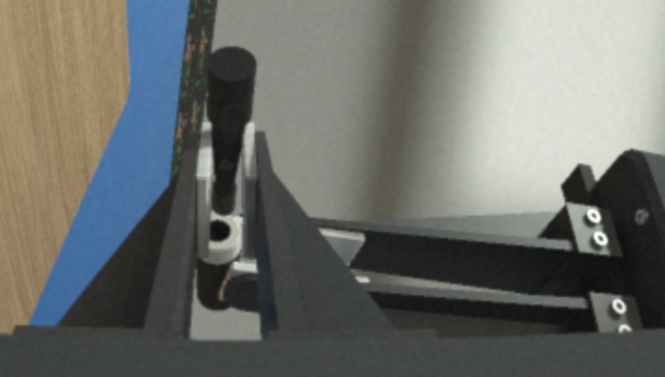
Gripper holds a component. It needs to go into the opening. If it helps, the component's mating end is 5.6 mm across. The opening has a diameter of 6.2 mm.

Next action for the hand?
Move the component 1.4 mm left. Then push it straight in.
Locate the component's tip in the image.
[223, 206]
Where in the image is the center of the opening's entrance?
[217, 230]
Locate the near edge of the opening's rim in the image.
[217, 241]
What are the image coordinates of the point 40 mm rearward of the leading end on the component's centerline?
[230, 89]
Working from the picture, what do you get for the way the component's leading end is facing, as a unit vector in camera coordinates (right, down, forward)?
[-0.04, 0.59, 0.80]
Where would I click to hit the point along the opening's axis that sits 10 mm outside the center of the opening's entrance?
[217, 206]
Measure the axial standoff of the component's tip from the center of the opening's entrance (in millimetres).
9.7 mm
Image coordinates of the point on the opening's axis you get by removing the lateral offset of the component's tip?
[217, 206]
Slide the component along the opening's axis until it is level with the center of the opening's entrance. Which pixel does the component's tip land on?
[223, 230]
